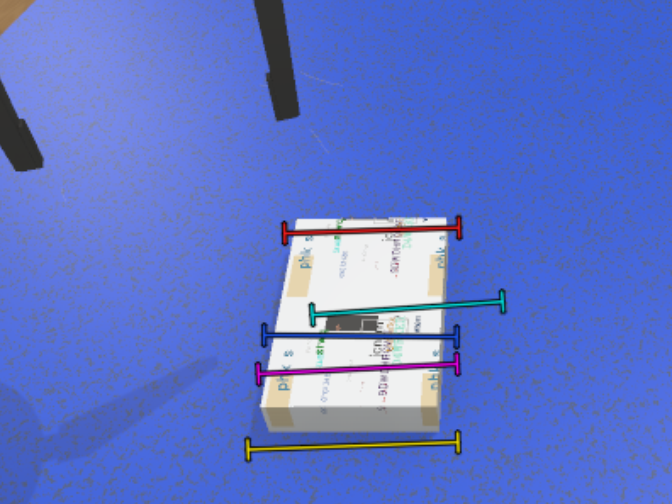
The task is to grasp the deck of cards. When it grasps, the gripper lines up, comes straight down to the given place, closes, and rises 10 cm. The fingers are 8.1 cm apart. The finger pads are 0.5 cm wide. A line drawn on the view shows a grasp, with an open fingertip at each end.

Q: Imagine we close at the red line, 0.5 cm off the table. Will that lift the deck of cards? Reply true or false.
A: false
